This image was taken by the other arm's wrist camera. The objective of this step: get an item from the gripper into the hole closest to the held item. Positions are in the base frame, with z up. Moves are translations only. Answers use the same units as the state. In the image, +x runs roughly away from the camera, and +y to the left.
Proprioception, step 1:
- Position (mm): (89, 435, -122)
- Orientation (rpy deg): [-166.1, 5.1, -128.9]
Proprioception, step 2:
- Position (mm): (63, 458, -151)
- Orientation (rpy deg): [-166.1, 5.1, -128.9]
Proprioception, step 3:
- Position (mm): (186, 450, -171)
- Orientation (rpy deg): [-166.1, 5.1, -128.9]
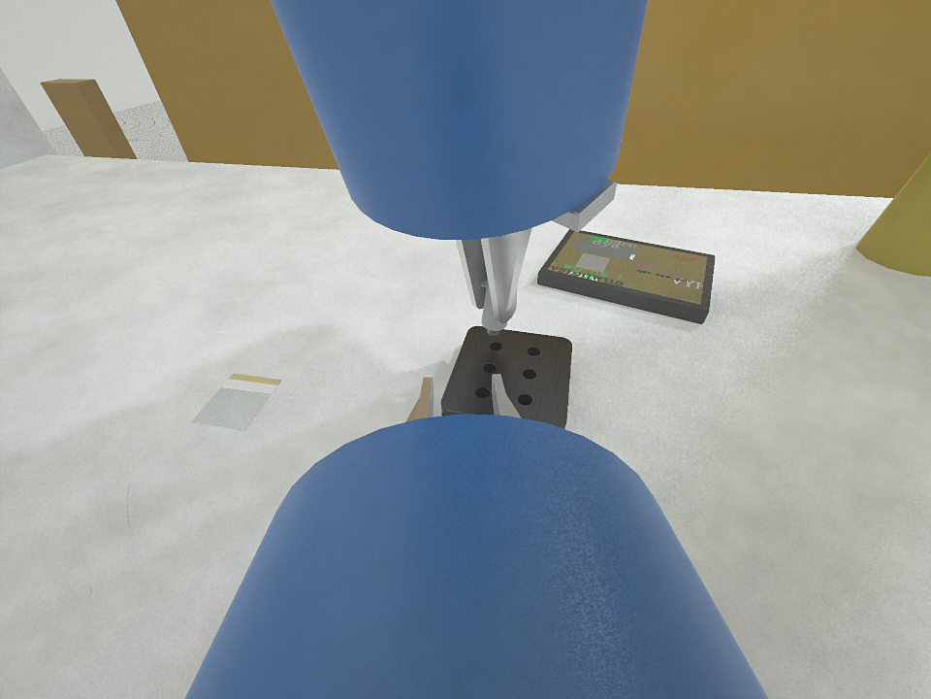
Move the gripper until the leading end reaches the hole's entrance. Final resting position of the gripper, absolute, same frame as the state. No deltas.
(185, 448, -179)
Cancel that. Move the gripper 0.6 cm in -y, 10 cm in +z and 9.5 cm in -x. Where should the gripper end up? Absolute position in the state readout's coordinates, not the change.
(91, 444, -71)
